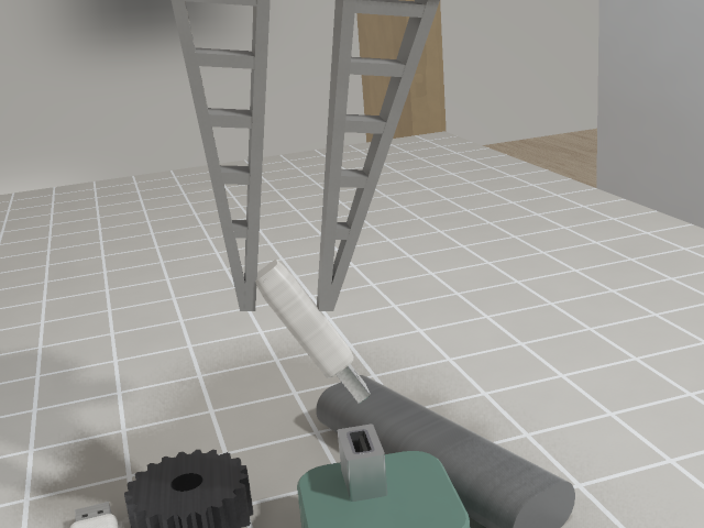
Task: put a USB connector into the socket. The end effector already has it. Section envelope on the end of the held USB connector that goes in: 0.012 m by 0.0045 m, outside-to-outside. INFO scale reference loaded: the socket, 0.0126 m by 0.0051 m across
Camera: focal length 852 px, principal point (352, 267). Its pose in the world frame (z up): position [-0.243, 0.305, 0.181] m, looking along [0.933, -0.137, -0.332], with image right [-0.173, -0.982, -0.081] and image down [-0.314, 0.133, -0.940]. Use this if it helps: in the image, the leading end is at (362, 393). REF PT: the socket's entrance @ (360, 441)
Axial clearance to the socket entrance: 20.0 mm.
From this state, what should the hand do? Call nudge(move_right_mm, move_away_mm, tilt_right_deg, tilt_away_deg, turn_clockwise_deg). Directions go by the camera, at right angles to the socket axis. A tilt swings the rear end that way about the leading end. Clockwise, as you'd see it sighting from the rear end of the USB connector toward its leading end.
nudge(-2.0, 5.7, 31, -6, 0)
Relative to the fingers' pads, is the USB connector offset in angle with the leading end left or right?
Right
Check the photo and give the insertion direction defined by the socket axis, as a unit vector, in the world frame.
[0.00, 0.00, -1.00]
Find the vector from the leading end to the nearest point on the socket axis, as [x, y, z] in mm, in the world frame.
[6.0, 1.2, 0.0]
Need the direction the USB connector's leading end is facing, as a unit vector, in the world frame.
[-0.16, -0.50, -0.85]
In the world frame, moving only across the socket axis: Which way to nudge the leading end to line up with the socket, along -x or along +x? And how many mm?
6.0 mm +x
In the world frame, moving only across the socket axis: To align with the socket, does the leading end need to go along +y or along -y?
+y
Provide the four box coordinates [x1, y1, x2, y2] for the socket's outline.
[349, 430, 371, 453]
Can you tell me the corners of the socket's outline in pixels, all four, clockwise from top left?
(349, 433), (364, 430), (371, 450), (355, 453)
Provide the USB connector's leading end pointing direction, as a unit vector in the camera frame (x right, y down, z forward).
[0.59, 0.78, 0.20]
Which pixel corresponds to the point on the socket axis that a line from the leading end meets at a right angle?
(355, 385)
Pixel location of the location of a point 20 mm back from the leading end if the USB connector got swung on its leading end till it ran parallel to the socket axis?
(357, 333)
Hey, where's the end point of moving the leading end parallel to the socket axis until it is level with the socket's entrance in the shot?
(367, 450)
